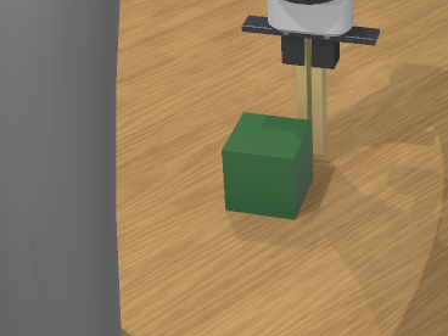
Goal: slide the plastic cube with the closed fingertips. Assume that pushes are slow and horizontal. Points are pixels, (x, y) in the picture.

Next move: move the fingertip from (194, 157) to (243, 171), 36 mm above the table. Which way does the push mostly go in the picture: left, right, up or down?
right

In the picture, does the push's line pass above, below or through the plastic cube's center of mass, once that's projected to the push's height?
Below it

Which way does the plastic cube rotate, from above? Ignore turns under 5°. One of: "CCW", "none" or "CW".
CCW
